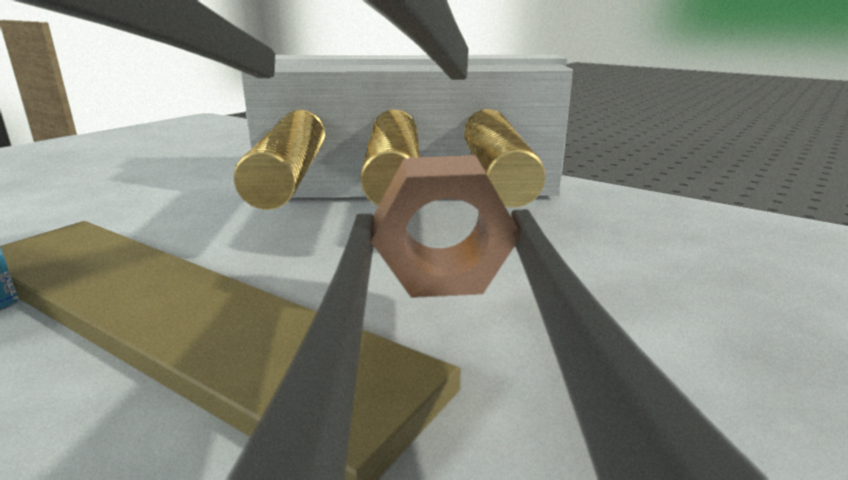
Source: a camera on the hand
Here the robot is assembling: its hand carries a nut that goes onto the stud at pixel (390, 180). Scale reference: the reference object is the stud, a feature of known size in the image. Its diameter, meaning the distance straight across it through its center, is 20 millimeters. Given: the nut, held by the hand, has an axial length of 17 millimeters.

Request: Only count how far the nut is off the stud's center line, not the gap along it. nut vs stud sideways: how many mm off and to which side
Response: 14 mm, right

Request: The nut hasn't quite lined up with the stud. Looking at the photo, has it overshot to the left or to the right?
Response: It has overshot to the right.

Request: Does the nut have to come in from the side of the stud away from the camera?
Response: Yes

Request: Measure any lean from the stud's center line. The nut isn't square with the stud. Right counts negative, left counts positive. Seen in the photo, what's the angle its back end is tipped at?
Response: -1.8°
